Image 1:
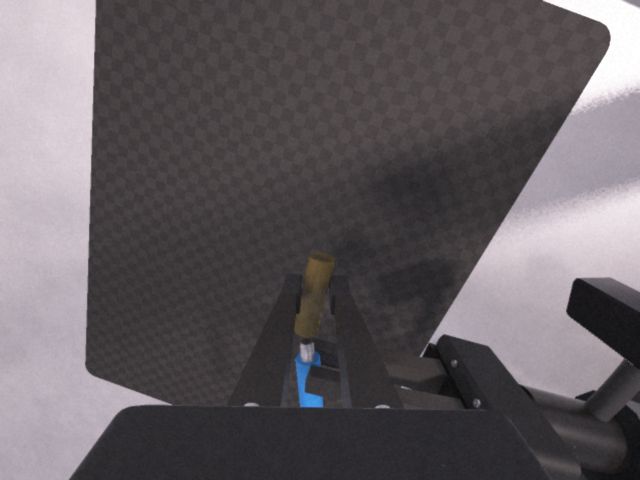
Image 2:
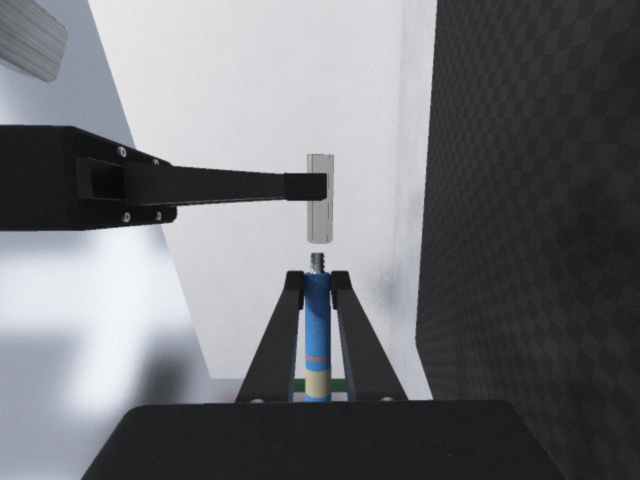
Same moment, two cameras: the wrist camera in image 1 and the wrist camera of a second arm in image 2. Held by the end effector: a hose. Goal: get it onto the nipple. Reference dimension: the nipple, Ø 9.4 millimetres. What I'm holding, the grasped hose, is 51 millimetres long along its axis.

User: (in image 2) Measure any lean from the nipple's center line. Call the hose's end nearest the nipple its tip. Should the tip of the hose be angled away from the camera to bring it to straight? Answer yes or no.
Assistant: no
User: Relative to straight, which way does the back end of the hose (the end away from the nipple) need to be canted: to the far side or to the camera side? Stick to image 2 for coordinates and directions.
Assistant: Far side
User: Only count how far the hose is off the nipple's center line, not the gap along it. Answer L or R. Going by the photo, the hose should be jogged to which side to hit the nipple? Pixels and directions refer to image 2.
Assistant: L
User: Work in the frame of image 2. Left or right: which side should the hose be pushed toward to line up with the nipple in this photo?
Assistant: left
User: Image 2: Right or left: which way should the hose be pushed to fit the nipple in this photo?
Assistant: It should be pushed to the left.
